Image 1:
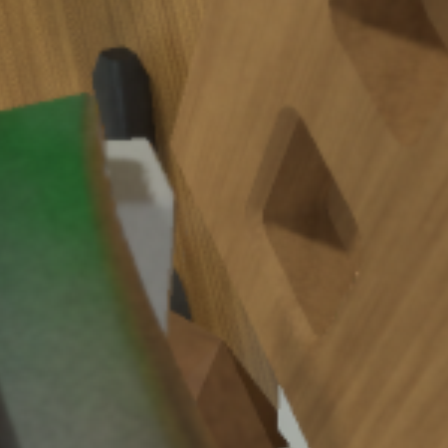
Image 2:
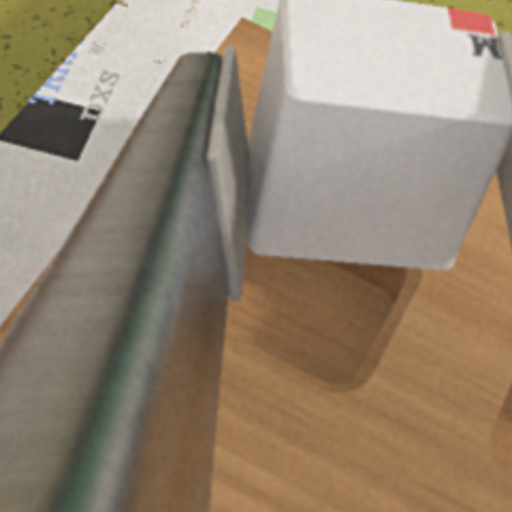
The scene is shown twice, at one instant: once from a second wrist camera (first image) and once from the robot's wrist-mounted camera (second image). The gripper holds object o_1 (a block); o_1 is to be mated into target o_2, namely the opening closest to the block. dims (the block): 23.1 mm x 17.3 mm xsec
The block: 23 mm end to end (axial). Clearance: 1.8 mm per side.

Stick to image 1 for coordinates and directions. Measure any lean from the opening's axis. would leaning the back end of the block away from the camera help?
no
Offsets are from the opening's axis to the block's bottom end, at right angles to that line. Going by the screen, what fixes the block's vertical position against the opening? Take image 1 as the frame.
Bring it lower
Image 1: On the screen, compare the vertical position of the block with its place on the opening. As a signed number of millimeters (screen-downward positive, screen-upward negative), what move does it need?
+2.4 mm
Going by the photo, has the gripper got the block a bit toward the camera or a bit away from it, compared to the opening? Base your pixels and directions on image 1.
A bit toward the camera, 4.2 mm.
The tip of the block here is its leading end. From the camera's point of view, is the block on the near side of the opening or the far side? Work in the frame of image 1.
The near side.
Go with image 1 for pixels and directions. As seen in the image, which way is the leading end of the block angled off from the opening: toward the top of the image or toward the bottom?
bottom
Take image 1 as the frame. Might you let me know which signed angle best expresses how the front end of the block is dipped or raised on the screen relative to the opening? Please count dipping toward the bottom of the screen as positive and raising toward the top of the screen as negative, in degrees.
+11°
